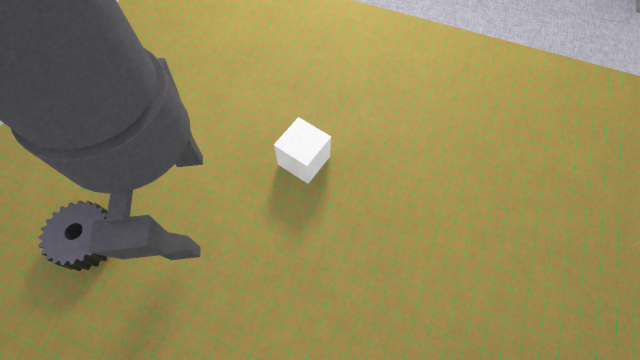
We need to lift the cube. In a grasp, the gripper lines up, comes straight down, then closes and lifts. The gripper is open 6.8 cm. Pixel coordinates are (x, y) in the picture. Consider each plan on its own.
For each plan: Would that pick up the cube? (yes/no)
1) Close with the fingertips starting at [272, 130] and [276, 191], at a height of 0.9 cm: no
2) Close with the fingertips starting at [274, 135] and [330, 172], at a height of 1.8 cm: yes
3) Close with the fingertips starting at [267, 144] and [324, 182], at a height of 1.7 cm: yes
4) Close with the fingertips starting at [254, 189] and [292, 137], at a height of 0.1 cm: no
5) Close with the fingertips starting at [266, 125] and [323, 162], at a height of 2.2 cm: yes
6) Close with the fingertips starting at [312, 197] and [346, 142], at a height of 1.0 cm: no
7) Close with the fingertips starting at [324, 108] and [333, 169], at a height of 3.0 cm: no
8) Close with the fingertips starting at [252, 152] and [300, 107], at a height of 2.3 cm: no
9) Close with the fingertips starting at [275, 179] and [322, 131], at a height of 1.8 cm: yes
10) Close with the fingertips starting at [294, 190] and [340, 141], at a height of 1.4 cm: yes
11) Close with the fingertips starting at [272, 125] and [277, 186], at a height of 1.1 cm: no
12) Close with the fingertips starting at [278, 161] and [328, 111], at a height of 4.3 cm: no
